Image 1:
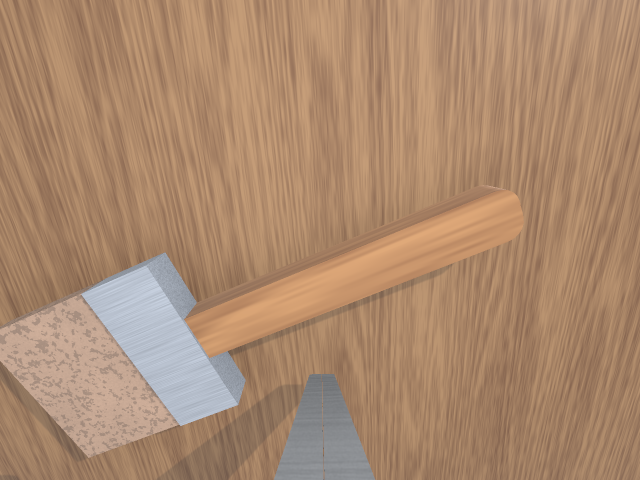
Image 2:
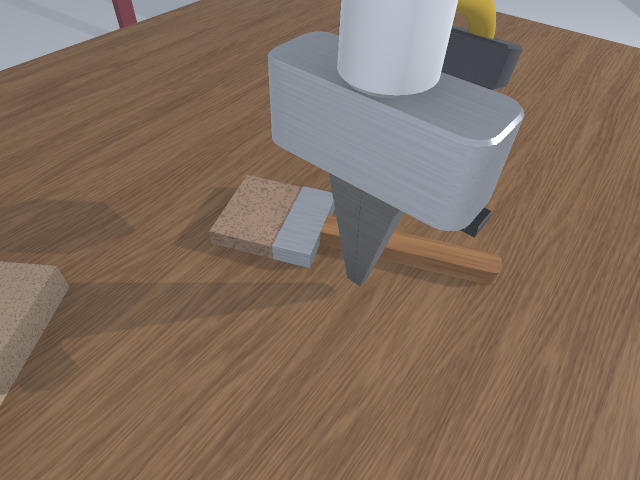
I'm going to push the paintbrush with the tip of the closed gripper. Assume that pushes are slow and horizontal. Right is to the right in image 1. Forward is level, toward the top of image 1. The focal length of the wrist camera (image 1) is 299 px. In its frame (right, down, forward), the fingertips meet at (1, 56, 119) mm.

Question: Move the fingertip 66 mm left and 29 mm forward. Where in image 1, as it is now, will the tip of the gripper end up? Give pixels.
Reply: (140, 316)

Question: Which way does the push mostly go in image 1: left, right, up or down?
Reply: left

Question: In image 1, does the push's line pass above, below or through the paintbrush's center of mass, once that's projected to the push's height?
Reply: Through it

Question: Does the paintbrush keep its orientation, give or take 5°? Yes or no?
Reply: Yes

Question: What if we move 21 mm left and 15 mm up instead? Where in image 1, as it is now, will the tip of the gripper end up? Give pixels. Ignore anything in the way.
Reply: (261, 412)

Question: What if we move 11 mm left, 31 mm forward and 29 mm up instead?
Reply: (285, 366)
